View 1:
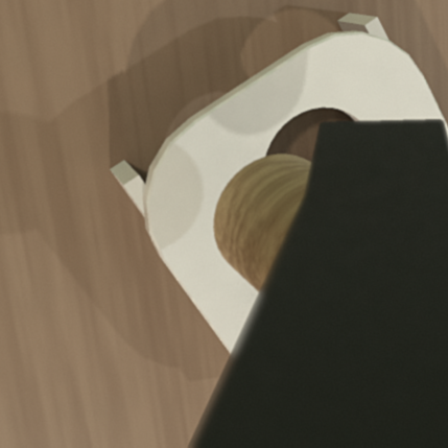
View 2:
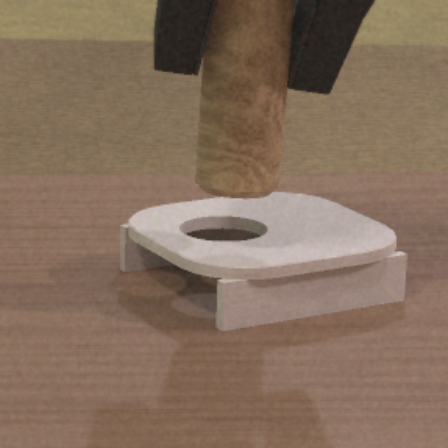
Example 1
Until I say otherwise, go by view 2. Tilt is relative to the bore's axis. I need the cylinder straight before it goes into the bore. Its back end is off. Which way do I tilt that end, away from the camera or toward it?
Toward the camera.
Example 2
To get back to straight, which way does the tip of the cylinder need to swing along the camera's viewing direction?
Away from the camera
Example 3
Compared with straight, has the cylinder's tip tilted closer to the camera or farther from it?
Closer to the camera.
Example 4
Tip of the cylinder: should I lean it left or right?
Right.
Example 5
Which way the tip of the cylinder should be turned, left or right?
It should be turned to the right.
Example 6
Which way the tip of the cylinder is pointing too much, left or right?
It points too much to the left.
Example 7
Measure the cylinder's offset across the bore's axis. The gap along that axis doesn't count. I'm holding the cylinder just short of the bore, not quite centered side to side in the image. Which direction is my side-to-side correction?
Leftward.
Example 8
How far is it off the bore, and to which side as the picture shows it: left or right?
3 mm to the right
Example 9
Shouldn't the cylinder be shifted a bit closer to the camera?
No
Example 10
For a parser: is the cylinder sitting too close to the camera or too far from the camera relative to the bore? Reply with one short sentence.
It is too close to the camera.
